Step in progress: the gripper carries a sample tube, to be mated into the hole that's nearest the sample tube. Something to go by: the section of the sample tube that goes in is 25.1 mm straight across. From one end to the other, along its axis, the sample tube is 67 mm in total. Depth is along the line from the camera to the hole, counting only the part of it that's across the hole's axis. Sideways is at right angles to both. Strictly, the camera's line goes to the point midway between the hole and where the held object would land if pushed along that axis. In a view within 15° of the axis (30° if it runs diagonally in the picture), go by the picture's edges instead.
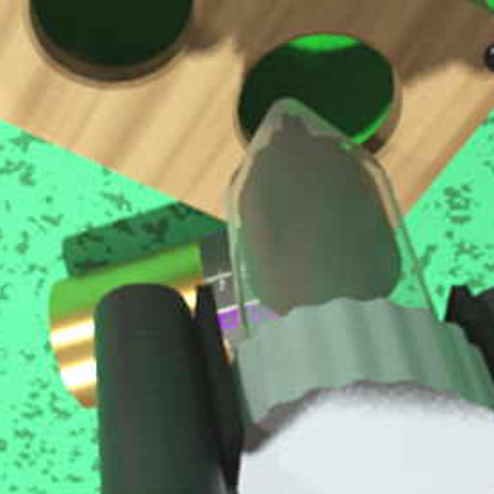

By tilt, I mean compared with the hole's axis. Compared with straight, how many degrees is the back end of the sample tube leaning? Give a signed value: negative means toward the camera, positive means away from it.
+5°

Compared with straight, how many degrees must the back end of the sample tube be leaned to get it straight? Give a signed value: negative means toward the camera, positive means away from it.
-5°

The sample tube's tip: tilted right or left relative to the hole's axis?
right

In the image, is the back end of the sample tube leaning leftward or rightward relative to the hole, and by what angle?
Leftward, 2°

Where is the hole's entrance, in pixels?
[320, 110]

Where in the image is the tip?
[287, 113]

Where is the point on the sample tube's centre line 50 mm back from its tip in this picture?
[340, 344]

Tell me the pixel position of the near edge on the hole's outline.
[298, 41]

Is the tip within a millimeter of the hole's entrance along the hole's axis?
yes

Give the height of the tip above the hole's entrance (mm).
0.4 mm

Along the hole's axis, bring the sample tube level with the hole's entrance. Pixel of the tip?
[286, 111]

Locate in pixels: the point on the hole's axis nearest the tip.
[320, 112]
